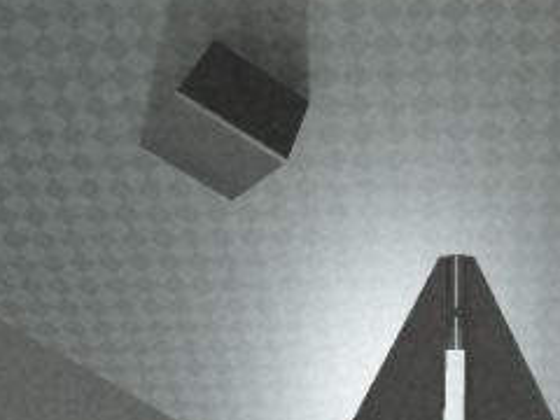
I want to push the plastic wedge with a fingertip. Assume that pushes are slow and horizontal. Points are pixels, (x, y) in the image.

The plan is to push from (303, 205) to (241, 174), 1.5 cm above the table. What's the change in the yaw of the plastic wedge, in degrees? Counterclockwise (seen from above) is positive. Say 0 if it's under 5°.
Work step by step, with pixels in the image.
In the image, it goes mostly left.
The center of mass is at (225, 126).
The push's line passes below the center of mass.
Pushing left, below the center of mass, turns it clockwise.
Answer: -14
